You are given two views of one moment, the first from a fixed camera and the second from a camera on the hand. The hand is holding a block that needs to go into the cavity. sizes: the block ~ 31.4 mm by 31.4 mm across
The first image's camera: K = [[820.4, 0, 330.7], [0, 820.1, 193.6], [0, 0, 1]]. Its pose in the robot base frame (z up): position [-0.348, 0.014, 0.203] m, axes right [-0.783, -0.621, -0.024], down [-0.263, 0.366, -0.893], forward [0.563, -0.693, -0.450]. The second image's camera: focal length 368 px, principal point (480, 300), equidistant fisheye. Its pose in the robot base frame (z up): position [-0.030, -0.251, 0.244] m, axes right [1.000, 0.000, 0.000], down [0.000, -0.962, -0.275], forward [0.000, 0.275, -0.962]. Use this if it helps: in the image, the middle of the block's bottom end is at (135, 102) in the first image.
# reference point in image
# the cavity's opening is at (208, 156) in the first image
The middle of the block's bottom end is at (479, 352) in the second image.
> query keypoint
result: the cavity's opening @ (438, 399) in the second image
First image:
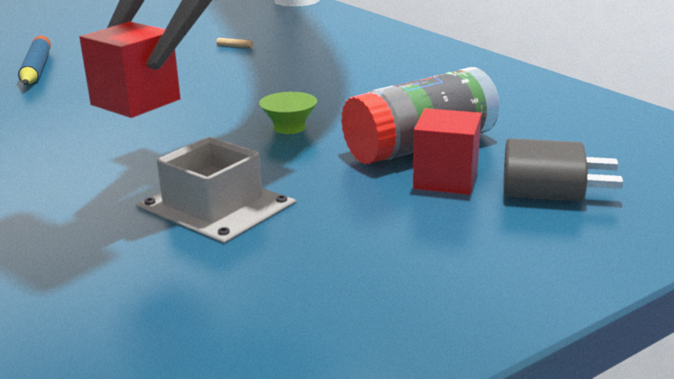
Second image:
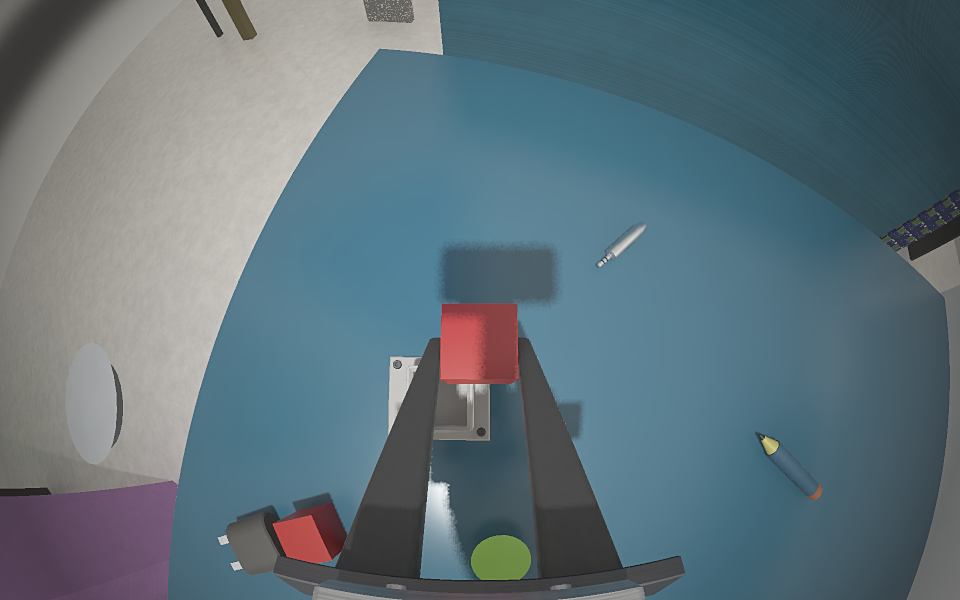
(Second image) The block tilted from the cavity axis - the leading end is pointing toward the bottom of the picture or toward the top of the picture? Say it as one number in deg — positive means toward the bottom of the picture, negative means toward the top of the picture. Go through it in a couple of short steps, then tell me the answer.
Leading end at (479, 352)
30 mm back along its center line: (479, 342)
If it were straight, that would be at (479, 342)
The difference has a component of 0.0 px toward the bottom of the picture
At about 2.36 px/mm, that's 0.0 / 2.36 = 0.0 mm
Its back end leans asin(0.0 / 30) = 0° that way
Answer: 0
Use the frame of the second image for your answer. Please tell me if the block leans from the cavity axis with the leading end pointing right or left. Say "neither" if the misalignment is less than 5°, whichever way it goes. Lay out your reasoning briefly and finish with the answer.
Leading end at (479, 352)
30 mm back along its center line: (479, 342)
If it were straight, that would be at (479, 342)
The difference has a component of 0.0 px left
At about 2.4 px/mm, that's 0.0 / 2.4 = 0.0 mm
Its back end leans asin(0.0 / 30) = 0° that way
Answer: neither
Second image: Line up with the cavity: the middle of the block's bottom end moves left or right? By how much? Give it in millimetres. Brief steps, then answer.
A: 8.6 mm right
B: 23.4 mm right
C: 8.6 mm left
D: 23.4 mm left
Leading end at (479, 352), cavity at (438, 399)
Gap along the axis ≈ 31.8 mm
Pushed straight in, it lands at (479, 359)
Its miss has a component of 40.4 px right
Scale that way ≈ 1.73 px/mm
Offset = 40.4 / 1.73 = 23.4 mm
Answer: D
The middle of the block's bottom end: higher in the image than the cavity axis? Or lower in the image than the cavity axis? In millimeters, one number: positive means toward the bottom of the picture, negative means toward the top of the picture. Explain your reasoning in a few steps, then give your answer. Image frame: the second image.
Leading end at (479, 352), cavity at (438, 399)
Gap along the axis ≈ 31.8 mm
Pushed straight in, it lands at (479, 359)
Its miss has a component of 39.8 px toward the top of the picture
Scale that way ≈ 1.71 px/mm
Offset = 39.8 / 1.71 = 23.3 mm
Answer: -23.3
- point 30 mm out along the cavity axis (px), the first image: (202, 101)
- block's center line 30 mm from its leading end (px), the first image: (127, 43)
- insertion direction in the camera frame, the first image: [0.02, 0.89, 0.45]
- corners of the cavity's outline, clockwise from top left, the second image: (412, 371), (466, 372), (466, 427), (411, 425)
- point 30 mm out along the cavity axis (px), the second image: (432, 398)
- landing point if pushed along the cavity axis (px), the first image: (143, 160)
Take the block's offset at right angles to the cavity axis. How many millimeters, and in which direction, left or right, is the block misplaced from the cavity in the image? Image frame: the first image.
32.7 mm, left
